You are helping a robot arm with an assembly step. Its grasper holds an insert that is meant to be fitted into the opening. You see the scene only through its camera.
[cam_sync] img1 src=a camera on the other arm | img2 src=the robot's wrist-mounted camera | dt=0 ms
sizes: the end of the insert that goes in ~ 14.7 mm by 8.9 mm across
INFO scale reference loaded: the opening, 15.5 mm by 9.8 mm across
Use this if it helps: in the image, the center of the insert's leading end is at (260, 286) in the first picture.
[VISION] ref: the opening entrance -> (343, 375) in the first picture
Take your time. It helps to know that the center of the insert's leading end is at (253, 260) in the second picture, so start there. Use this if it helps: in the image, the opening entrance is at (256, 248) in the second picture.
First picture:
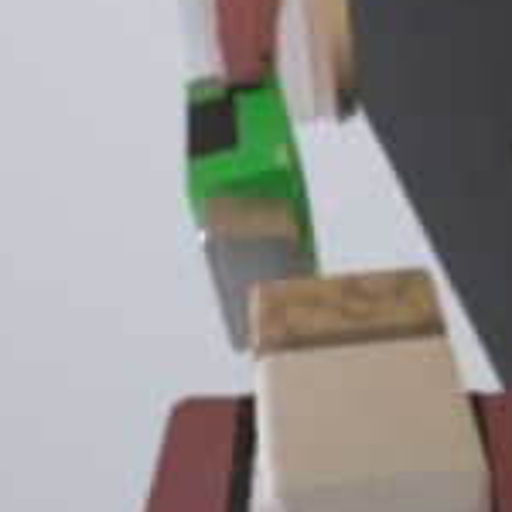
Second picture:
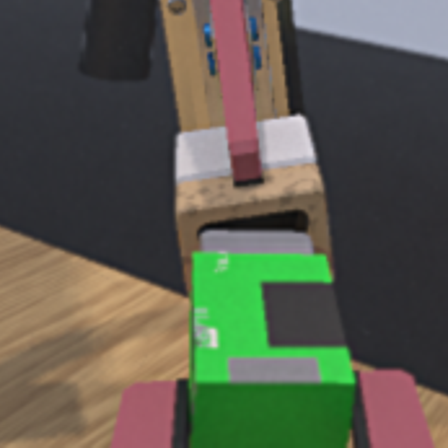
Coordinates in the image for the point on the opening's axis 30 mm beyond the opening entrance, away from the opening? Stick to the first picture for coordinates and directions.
(311, 178)
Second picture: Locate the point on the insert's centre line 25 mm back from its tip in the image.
(270, 408)
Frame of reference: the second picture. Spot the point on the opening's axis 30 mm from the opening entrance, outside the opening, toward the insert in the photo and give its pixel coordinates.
(275, 408)
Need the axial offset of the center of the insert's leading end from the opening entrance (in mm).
12.2 mm
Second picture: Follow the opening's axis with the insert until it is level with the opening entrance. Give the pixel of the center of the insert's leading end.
(247, 207)
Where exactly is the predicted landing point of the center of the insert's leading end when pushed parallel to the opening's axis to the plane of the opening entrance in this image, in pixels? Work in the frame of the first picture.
(268, 378)
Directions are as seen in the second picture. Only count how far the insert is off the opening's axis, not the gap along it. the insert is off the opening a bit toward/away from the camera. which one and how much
toward, 6.6 mm
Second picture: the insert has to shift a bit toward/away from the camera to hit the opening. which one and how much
away, 6.6 mm
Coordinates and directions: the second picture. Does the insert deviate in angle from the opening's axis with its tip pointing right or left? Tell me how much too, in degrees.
0°
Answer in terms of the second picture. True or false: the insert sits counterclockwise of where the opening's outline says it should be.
False.
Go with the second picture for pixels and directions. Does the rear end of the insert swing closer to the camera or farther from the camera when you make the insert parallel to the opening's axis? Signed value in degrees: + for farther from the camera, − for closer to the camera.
0
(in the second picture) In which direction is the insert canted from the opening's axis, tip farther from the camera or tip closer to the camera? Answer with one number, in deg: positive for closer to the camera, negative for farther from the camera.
0
